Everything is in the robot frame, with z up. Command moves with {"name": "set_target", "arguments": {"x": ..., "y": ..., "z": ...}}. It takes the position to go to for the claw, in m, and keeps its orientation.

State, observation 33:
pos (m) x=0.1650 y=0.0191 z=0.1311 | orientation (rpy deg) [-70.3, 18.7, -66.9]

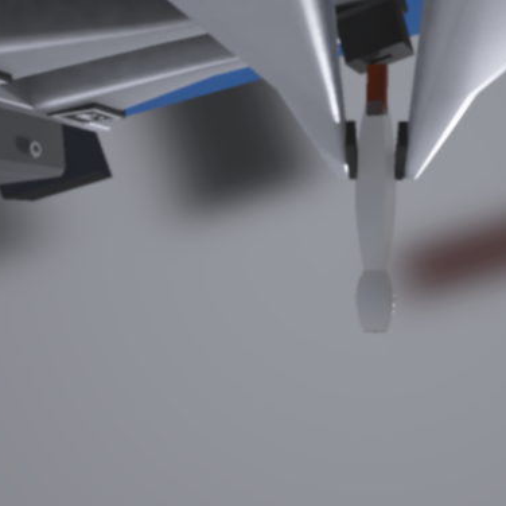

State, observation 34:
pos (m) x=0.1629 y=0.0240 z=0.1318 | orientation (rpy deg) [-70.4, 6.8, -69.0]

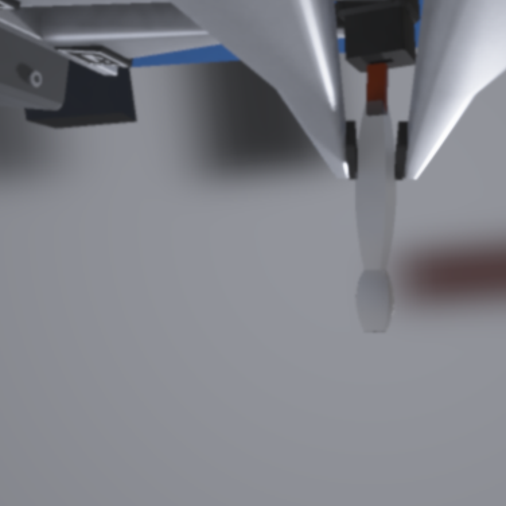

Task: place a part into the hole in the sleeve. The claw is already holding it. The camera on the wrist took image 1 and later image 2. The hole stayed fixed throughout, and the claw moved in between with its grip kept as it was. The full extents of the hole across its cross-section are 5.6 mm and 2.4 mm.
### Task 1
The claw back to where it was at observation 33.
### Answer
{"name": "set_target", "arguments": {"x": 0.1650, "y": 0.0191, "z": 0.1311}}
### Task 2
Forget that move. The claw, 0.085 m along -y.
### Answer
{"name": "set_target", "arguments": {"x": 0.1629, "y": -0.0610, "z": 0.1318}}
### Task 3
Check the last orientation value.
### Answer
[-70.4, 6.8, -69.0]
